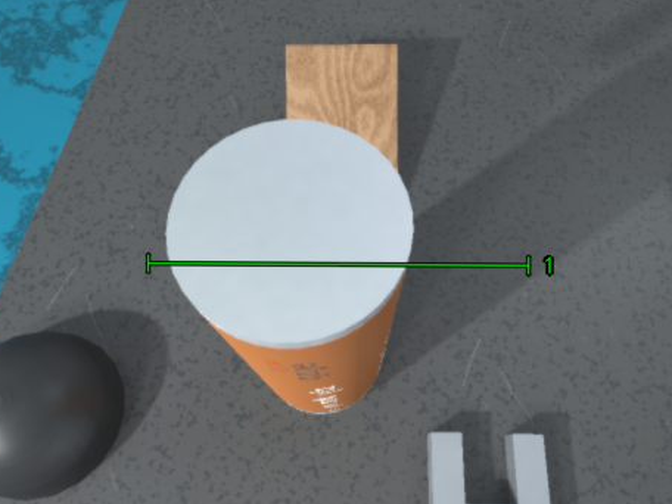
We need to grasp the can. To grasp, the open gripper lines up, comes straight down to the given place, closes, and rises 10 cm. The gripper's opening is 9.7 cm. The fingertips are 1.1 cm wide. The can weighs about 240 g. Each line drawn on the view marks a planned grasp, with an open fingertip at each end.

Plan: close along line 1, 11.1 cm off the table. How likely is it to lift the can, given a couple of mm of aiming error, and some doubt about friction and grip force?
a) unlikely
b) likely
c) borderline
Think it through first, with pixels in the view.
Open fingertips: (148, 263) and (528, 265)
Way in: clear.
The fingers overlap it by 2.3 cm from their tips.
Width at the pads: 5.3 cm
Once gripped, the pads press on it about 5° from head-on.
Weight: about 240 g
Center of mass: (312, 310), 0.2 cm horizontally from the middle of where it's gripped
The pads can hold that.
Answer: b
